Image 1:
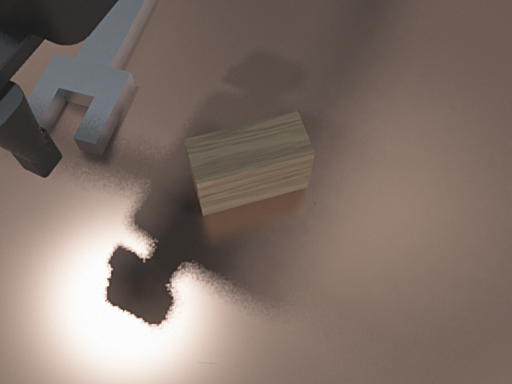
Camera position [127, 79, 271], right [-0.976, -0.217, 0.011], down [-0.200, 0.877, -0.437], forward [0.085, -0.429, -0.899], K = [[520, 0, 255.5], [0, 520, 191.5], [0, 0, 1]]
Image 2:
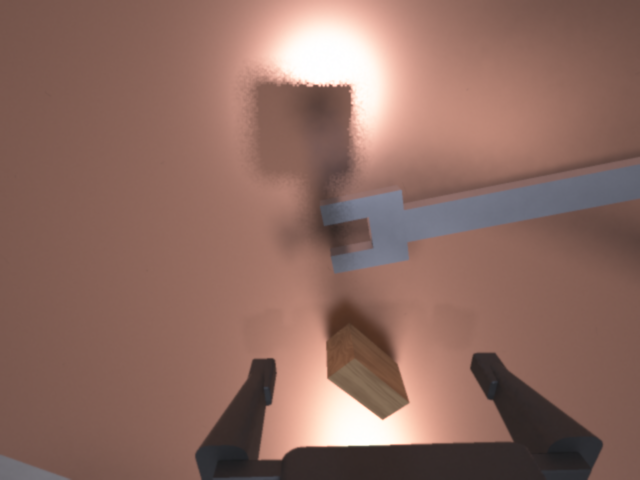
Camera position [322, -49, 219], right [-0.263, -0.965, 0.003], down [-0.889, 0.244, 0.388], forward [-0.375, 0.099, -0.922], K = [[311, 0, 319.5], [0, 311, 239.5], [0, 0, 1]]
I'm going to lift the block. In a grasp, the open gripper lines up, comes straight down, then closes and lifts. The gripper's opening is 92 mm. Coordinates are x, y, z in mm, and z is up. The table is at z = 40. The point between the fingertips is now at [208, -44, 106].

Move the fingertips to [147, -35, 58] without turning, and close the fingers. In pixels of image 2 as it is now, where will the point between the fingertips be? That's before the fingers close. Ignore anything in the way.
[366, 379]

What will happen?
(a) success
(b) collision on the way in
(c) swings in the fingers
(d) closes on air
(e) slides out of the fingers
a

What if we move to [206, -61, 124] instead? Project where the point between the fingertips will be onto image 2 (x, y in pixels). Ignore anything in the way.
[421, 391]

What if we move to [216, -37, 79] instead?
[348, 318]
